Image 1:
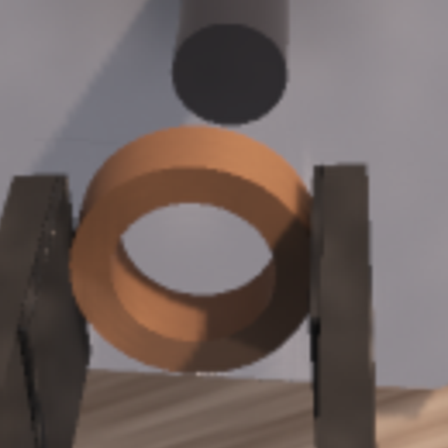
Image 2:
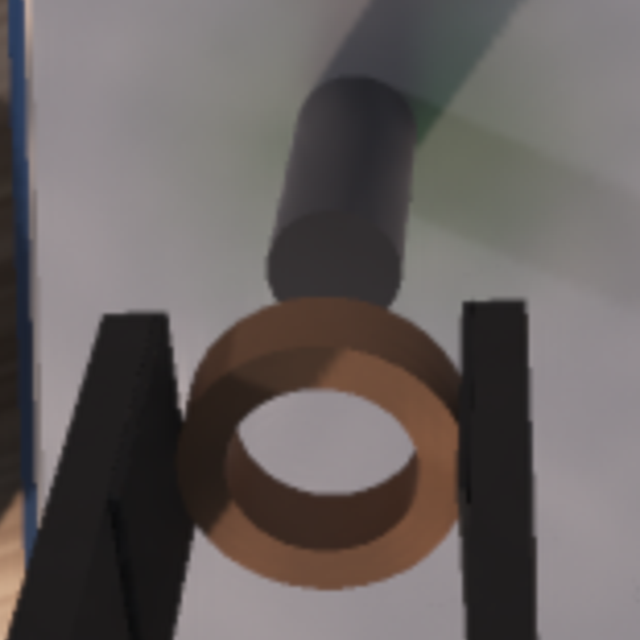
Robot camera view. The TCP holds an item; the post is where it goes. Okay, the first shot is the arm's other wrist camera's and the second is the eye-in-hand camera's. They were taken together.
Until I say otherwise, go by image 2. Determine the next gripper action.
Move the item 0.13 cm left and 0.16 cm farther from the camera. Then push it straight on.
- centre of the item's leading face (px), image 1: (199, 228)
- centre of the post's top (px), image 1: (229, 75)
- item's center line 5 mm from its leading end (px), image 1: (195, 262)
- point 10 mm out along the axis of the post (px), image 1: (224, 130)
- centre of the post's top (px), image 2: (333, 271)
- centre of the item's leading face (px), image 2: (329, 417)
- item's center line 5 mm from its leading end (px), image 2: (324, 457)
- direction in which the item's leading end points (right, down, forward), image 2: [0.00, -0.52, 0.85]
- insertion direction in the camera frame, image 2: [0.01, -0.51, 0.86]
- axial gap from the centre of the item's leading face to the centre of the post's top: 2.35 cm
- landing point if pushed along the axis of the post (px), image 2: (352, 256)
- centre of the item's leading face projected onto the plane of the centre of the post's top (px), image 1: (213, 88)
